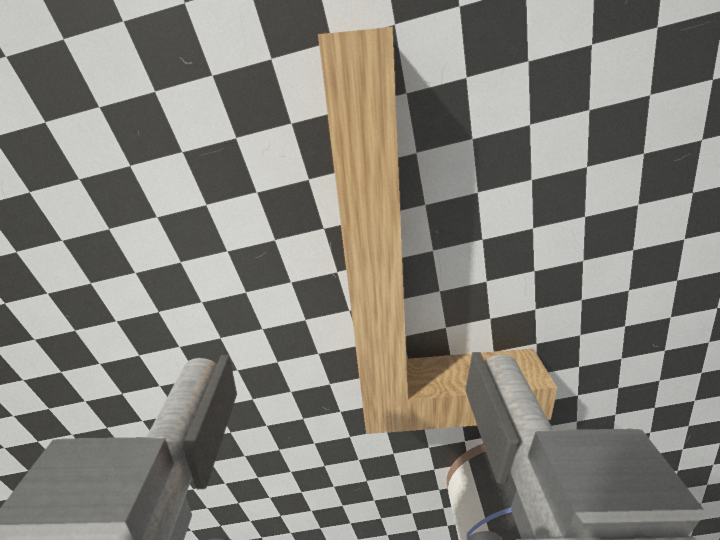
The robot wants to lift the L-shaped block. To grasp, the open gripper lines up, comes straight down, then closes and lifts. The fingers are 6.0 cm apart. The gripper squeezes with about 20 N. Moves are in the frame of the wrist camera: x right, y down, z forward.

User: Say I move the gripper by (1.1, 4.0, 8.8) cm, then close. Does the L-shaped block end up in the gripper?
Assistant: No.

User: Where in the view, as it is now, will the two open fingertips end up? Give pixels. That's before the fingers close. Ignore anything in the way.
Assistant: (315, 409) and (441, 407)
